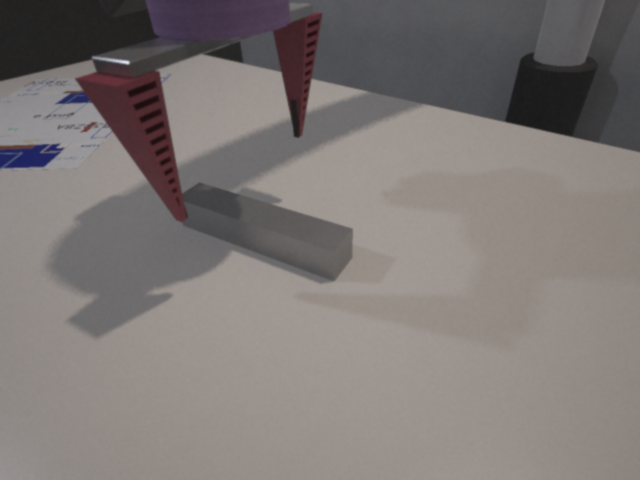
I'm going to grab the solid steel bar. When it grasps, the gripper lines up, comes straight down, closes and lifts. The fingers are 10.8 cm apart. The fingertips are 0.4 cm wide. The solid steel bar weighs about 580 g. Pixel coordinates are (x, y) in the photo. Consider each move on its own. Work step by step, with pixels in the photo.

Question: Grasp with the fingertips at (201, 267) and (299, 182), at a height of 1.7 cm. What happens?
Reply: Way in: clear.
The fingers overlap it by 0.7 cm from their tips.
Width at the pads: 2.4 cm
Once gripped, the pads press on it head-on.
Weight: about 580 g
Center of mass: (260, 226), 0.3 cm horizontally from the middle of where it's gripped
The pads can hold that.
Answer: It's held firmly, and lifts cleanly.

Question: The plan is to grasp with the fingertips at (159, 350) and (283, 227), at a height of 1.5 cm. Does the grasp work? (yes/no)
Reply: Way in: a finger hits the solid steel bar at (280, 216).
Answer: no

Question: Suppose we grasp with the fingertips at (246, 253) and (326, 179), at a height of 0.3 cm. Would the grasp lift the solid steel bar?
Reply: Way in: clear.
The fingers overlap it by 2.0 cm from their tips.
Width at the pads: 2.4 cm
Once gripped, the pads press on it head-on.
Weight: about 580 g
Center of mass: (260, 226), 0.2 cm horizontally from the middle of where it's gripped
The pads can hold that.
Answer: Yes
